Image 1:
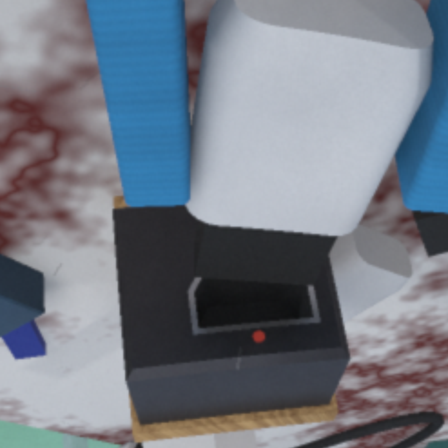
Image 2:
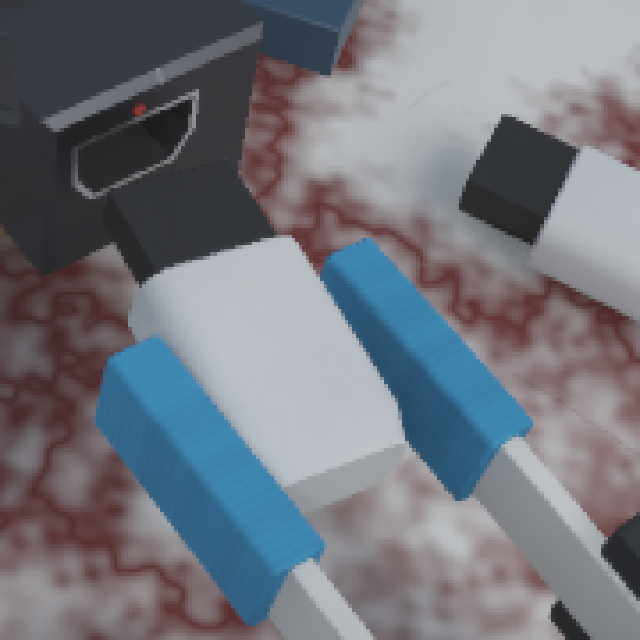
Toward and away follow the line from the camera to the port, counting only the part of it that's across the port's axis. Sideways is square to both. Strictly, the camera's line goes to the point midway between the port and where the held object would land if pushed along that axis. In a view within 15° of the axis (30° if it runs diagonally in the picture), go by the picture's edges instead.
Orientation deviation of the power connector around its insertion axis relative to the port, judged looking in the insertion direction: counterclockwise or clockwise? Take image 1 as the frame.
clockwise

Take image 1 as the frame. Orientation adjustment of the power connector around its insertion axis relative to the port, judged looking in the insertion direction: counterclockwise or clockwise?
counterclockwise

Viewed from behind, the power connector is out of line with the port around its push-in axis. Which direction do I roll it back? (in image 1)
Counterclockwise

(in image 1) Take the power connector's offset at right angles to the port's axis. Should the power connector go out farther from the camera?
No

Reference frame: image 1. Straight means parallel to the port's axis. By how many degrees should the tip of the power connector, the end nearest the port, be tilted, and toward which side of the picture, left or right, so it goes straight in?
7° to the right

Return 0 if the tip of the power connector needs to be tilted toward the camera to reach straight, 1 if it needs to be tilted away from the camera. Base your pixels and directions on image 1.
1

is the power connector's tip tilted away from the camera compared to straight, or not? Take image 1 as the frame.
no
